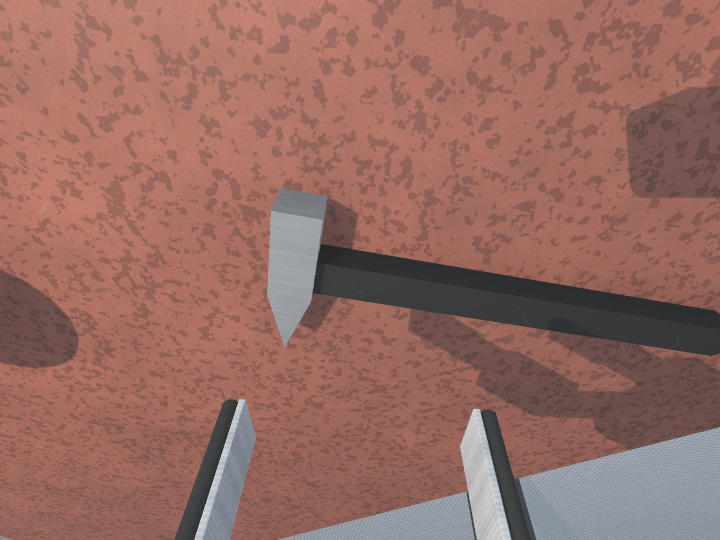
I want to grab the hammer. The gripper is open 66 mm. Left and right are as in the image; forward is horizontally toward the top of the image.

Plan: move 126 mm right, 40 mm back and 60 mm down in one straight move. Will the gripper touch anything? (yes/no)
no
